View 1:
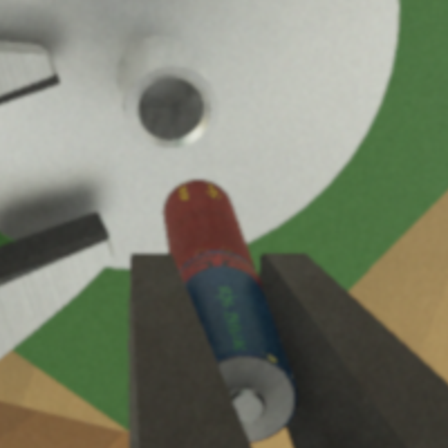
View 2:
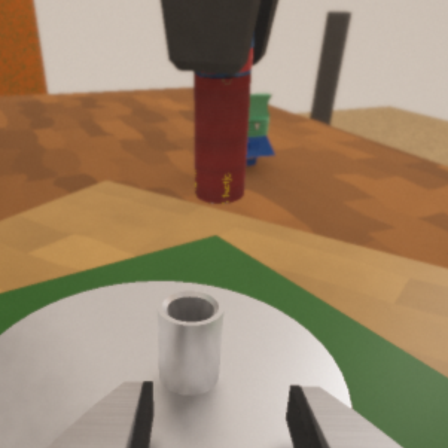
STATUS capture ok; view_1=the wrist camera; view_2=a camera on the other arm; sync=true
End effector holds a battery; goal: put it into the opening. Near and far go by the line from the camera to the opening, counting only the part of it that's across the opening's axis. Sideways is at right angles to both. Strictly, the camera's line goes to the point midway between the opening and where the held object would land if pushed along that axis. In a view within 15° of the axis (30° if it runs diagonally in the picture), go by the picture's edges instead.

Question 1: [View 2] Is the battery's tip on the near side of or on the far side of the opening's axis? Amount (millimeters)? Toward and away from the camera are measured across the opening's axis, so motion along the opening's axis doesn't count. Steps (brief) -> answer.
View 2: leading end at (219, 194), opening at (190, 305)
View 1: leading end at (197, 210), opening at (171, 111)
Let g be the gap along the axis, d the offset away from view 2's camera, and s the offset to the right in view 2
s ≈ 5.6 mm
In view 2 it looks 23.8 mm out along the axis: 0.84 g + 0.55 d - 0.02 s = 23.8
In view 1 it looks -2.0 mm across the axis (right is positive): 0.99 d - 0.12 s = -2.0
Solving: g = 29.3 mm, d = -1.3 mm
Answer: 1.3 mm to the near side

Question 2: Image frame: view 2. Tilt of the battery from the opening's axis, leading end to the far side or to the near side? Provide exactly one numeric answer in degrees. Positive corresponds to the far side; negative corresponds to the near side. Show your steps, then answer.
If it were straight, the battery would be seen about 71° from end-on
It's seen about 68° from end-on
Its back end leans 71 - 68 = 3° to the near side, so its leading end points to the far side
Answer: 3

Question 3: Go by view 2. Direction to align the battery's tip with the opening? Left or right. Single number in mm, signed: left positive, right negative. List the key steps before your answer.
Leading end at (219, 194), opening at (190, 305)
Gap along the axis ≈ 29.5 mm
Pushed straight in, it lands at (212, 309)
Its miss has a component of 22.0 px right
Scale that way ≈ 3.93 px/mm
Offset = 22.0 / 3.93 = 5.6 mm
Answer: 5.6

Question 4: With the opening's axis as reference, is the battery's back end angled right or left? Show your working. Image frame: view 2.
Leading end at (219, 194)
20 mm back along its center line: (222, 90)
If it were straight, that would be at (225, 89)
The difference has a component of 3.7 px left
At about 5.39 px/mm, that's 3.7 / 5.39 = 0.7 mm
Its back end leans asin(0.7 / 20) = 2° that way, so its leading end points right
Answer: Left
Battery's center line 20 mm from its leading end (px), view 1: (214, 277)
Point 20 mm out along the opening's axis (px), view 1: (188, 151)
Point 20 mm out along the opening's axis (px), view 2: (192, 232)
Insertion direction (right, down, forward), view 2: [-0.01, 0.80, 0.60]
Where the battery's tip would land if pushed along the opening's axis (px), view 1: (171, 140)
